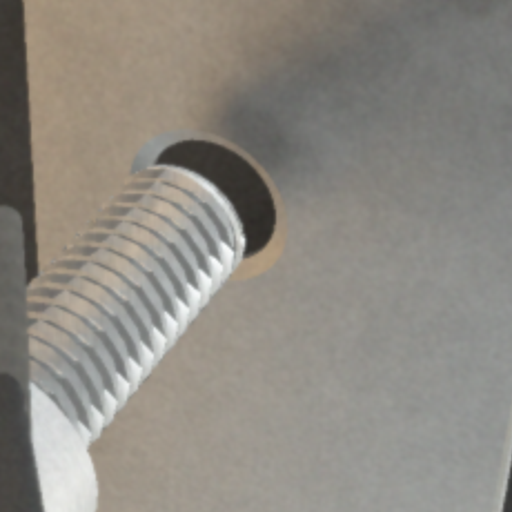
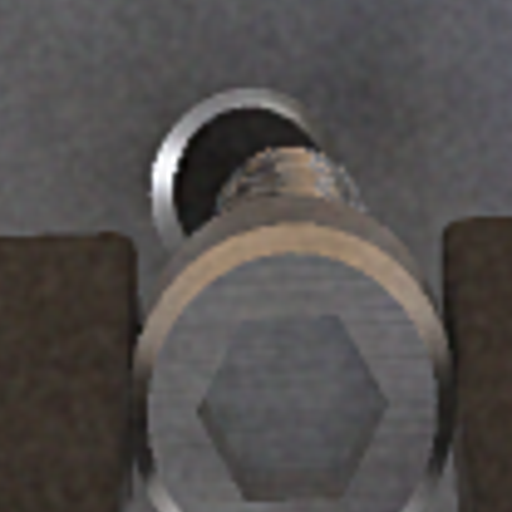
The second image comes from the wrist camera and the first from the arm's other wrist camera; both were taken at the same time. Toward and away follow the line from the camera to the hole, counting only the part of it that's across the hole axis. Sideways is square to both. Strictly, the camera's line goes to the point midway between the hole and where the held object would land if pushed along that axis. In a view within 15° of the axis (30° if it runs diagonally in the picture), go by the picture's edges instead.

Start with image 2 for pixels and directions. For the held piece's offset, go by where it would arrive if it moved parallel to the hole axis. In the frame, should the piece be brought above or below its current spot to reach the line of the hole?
Above
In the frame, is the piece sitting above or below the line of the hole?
Below
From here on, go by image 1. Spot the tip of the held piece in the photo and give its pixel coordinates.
[182, 223]
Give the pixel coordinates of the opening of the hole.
[206, 206]
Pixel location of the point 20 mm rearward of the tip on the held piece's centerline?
[59, 364]
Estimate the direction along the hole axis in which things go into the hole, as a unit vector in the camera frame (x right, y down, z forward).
[0.54, -0.60, 0.59]
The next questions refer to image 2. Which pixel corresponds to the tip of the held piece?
[289, 228]
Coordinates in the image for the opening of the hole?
[249, 191]
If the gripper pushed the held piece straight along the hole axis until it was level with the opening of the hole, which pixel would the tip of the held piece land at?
[288, 205]
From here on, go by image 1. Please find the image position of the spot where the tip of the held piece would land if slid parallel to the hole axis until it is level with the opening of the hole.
[219, 181]
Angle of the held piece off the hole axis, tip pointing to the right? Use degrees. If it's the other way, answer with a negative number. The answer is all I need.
0.0
